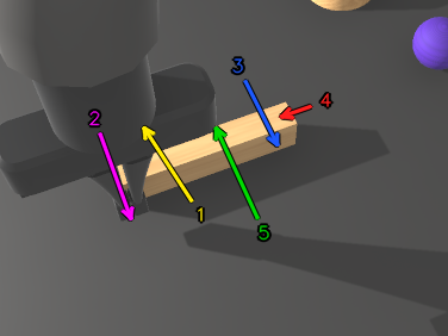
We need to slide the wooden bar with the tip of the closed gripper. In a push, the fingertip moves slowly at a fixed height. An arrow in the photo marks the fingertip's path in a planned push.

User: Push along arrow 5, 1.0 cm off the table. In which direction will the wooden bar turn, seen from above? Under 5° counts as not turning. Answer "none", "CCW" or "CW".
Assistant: CCW
